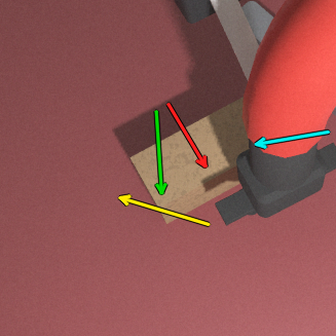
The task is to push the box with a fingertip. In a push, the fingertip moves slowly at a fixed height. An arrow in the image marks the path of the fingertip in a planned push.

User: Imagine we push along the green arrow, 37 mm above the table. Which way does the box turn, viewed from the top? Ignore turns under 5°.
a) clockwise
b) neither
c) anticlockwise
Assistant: c
